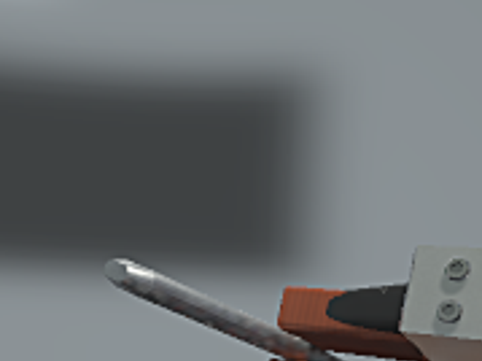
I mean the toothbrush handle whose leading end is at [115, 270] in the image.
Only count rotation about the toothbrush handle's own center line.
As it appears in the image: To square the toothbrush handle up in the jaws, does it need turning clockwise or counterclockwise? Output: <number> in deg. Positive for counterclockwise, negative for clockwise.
16
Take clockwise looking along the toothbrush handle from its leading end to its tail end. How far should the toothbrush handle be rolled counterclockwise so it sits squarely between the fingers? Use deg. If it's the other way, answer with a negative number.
16
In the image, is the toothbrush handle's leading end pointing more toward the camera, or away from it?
Toward
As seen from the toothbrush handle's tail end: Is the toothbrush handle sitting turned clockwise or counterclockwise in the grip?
Counterclockwise
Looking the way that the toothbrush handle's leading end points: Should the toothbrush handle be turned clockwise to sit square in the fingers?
Yes
